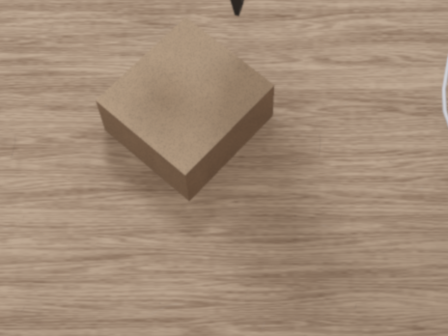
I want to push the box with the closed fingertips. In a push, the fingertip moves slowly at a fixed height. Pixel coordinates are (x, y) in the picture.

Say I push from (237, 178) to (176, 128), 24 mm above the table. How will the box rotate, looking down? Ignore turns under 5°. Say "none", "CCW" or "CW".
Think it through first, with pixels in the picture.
In the picture, it goes mostly left.
The center of mass is at (187, 108).
The push's line passes below the center of mass.
Pushing left, below the center of mass, turns it clockwise.
Answer: CW
